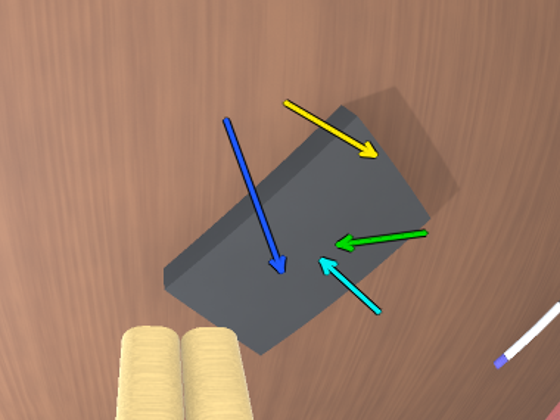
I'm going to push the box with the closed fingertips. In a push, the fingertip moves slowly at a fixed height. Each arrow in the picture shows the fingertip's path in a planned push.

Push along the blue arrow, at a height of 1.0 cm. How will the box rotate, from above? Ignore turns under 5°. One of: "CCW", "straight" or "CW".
CCW
